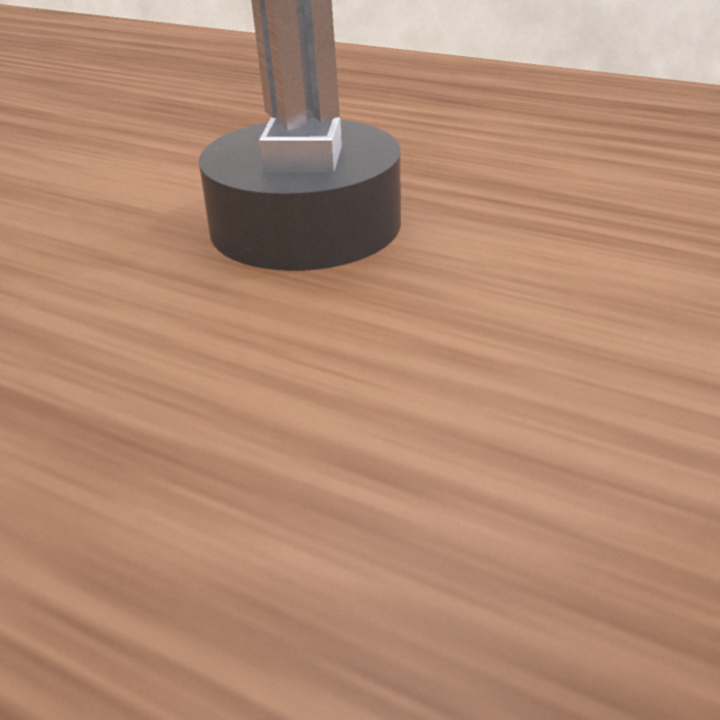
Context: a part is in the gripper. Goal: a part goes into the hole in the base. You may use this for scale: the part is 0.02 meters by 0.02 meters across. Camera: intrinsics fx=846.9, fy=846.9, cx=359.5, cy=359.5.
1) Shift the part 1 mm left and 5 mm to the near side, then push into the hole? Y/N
No. Swing the part's back end 3° to the far side, pivoting on its tip. Turn it 33° clockwise, as seen from its back end. Then make that move, and push it straight in.
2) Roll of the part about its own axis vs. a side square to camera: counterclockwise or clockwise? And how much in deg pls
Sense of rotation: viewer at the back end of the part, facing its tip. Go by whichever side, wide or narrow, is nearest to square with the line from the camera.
counterclockwise, 23°
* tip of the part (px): (301, 114)
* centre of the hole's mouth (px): (300, 126)
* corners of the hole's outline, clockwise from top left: (276, 116), (334, 115), (327, 136), (265, 136)
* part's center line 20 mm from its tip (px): (296, 57)
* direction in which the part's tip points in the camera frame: [0.05, 0.79, 0.61]
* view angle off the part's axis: 69°
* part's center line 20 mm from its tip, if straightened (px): (297, 56)
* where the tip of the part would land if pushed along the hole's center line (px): (302, 121)
